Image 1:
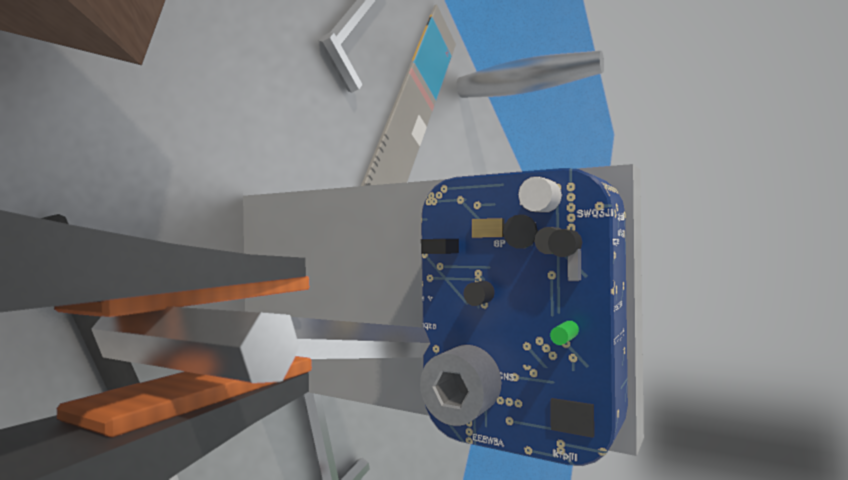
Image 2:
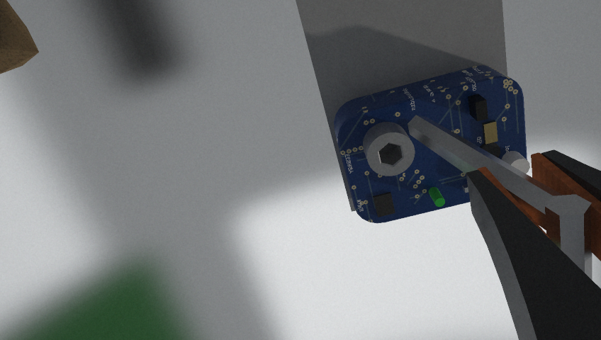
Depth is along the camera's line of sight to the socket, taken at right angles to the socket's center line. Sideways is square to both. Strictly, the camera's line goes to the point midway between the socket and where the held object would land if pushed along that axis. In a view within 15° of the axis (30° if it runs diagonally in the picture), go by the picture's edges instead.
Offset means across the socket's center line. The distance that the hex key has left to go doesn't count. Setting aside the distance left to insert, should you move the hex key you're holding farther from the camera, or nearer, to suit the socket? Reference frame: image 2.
Farther
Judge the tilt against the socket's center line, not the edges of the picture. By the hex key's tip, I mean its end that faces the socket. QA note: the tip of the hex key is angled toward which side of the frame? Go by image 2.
Left
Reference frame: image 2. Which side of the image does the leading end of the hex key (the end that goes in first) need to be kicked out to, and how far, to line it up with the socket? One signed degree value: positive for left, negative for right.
-11.1°
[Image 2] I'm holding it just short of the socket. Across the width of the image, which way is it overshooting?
To the right.
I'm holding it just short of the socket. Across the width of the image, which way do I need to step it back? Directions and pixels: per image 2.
To the left.
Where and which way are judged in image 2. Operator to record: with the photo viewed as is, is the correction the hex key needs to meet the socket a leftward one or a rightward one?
Leftward
